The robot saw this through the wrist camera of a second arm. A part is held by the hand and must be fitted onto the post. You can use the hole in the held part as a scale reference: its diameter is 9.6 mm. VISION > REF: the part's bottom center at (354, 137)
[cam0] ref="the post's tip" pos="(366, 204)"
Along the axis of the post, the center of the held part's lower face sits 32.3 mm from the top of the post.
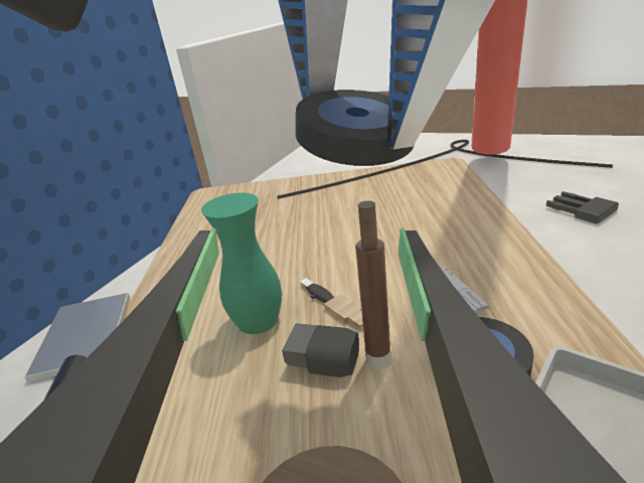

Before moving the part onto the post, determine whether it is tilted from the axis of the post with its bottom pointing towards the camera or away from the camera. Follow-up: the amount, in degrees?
away, 9°

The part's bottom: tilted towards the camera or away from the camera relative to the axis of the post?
away

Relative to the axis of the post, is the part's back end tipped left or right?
right

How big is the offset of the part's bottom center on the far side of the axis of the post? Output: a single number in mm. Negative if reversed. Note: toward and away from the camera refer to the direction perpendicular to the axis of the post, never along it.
-1.9

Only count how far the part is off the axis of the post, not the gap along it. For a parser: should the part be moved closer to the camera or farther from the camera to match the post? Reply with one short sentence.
It should be moved farther from the camera.
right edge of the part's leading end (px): (413, 141)
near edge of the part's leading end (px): (354, 166)
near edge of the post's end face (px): (366, 208)
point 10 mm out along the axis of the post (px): (365, 184)
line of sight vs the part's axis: 65°
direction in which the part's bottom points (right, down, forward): [-0.05, 0.78, 0.62]
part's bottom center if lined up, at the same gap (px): (361, 135)
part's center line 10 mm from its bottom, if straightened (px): (352, 113)
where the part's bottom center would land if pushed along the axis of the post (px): (360, 206)
